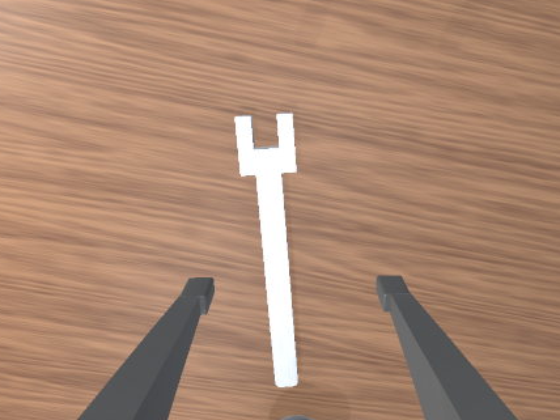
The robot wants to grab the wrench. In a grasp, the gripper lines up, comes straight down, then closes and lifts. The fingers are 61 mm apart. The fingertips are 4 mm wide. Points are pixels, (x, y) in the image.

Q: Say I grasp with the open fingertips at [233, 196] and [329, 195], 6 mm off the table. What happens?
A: It's held firmly, and lifts cleanly.
